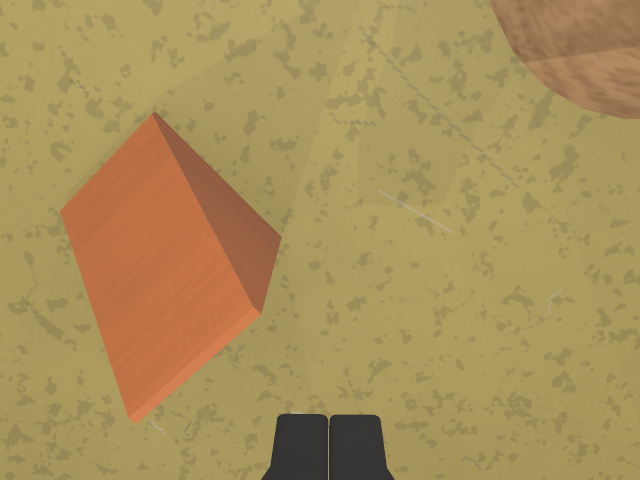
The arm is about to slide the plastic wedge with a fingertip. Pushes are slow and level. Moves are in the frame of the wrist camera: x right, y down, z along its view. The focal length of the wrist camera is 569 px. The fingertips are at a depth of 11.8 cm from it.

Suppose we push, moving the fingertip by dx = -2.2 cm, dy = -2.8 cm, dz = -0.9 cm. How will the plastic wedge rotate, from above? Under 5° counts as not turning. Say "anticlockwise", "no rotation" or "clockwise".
anticlockwise

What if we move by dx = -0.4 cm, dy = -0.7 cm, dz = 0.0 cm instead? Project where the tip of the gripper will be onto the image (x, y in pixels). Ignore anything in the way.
(308, 417)

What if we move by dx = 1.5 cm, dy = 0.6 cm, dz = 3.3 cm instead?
(381, 424)
